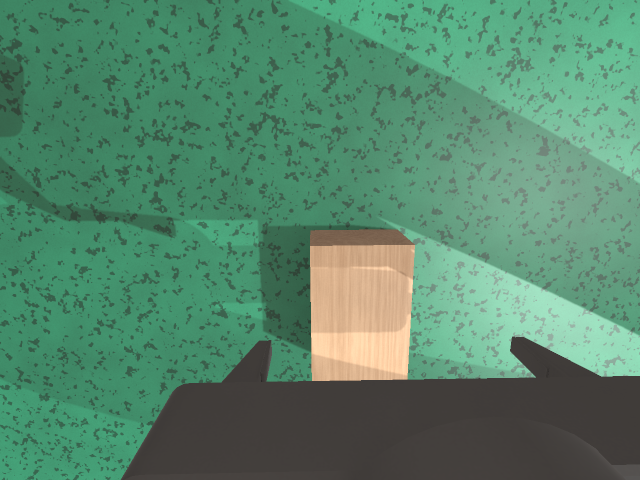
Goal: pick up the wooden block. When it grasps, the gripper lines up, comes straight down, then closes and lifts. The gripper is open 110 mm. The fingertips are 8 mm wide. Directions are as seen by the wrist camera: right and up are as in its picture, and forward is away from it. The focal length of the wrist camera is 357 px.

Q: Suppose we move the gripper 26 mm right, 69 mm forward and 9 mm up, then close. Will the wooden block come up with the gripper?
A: No.

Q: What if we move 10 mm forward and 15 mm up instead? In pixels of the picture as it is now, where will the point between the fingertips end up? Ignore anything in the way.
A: (387, 308)

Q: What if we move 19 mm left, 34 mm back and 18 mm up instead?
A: (358, 324)

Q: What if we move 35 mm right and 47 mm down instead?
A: (469, 447)

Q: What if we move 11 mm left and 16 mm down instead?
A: (367, 379)
